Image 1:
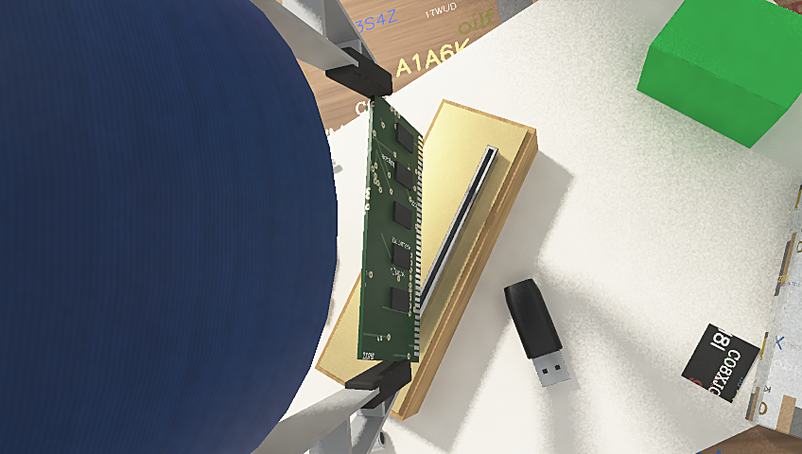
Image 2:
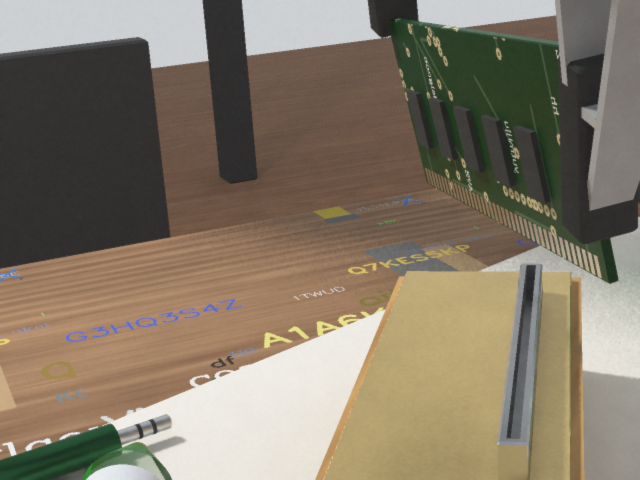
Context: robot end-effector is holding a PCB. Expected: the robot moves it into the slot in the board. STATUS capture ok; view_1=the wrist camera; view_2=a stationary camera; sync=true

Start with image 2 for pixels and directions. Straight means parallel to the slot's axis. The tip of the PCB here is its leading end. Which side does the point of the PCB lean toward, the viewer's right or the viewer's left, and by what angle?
The viewer's right, 11°
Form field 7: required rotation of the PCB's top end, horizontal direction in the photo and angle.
Right, 11°
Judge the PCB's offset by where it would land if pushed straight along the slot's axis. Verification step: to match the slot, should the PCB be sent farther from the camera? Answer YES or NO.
YES
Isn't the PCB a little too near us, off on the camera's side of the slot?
Yes
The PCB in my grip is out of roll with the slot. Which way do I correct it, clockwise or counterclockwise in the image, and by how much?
Clockwise, by 26°.
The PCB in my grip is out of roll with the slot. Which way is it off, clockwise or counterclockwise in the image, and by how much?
Counterclockwise, by 26°.
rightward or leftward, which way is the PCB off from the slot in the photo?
leftward
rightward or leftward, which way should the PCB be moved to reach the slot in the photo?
rightward
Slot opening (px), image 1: [448, 241]
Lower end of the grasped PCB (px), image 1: [419, 242]
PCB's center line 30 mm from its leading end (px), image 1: [376, 220]
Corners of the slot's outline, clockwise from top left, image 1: [487, 151], [492, 153], [408, 334], [403, 331]
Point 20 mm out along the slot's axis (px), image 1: [437, 231]
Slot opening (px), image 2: [523, 336]
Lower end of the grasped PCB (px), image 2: [505, 223]
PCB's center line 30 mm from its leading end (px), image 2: [468, 64]
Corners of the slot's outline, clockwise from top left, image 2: [526, 267], [535, 267], [520, 434], [506, 434]
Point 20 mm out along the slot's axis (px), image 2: [522, 238]
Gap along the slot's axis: 25 mm
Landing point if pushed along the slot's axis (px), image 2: [507, 350]
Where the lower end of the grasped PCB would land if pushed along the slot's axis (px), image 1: [435, 254]
